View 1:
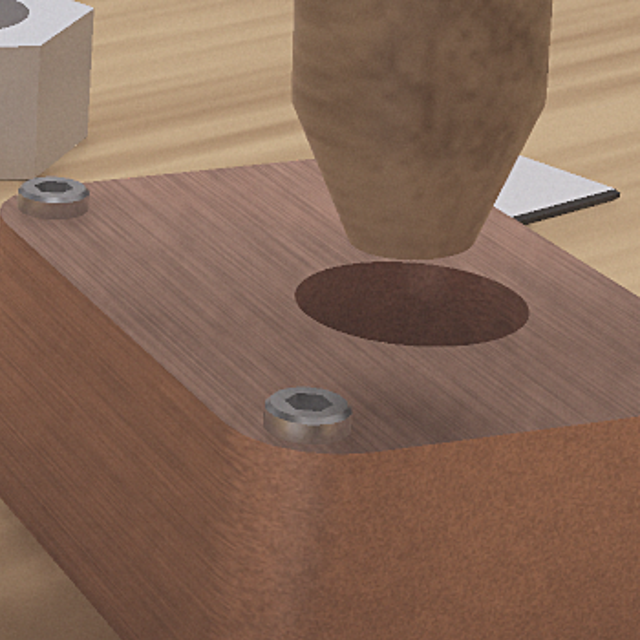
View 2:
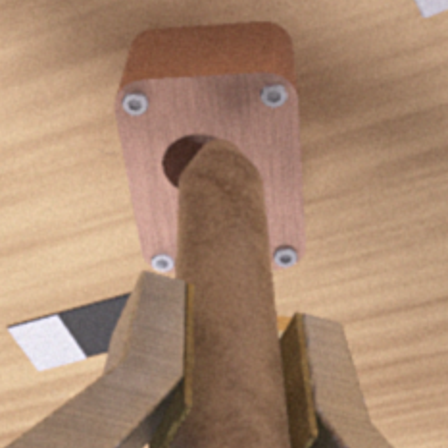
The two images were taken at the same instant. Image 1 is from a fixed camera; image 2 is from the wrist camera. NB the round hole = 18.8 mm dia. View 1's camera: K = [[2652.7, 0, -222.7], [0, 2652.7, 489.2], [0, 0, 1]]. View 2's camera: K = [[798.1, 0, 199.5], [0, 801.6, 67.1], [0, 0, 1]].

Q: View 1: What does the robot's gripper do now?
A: Swing the held peg's rear end 3.4 deg right, pivoting on its tip. Move the held peg 0.5 mm right and 11.4 mm farther from the camera. Then guide it straight in.
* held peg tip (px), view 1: (411, 238)
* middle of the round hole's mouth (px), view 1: (411, 302)
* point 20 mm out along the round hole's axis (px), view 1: (437, 65)
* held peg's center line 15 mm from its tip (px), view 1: (419, 47)
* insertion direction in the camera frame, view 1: [0.00, 0.90, 0.43]
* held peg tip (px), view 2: (220, 155)
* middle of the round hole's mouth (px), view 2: (199, 165)
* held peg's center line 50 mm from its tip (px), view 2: (225, 329)
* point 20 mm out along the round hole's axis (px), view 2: (194, 219)
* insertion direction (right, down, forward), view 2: [0.06, -0.49, 0.87]
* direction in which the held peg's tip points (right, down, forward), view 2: [0.00, -0.51, 0.86]
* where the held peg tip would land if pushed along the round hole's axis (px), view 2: (221, 132)
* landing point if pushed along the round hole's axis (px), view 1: (398, 354)
